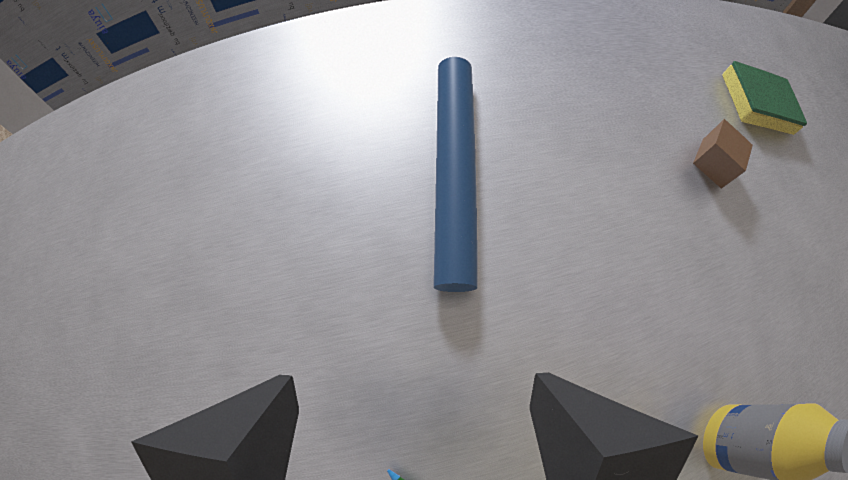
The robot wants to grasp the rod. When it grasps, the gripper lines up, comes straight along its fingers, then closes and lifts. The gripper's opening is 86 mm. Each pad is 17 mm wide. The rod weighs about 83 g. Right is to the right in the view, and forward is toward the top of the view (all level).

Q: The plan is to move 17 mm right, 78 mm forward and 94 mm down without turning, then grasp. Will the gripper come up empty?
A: No

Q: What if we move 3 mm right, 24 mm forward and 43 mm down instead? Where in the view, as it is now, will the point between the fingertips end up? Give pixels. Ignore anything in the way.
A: (421, 339)

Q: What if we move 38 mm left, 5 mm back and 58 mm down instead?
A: (337, 396)
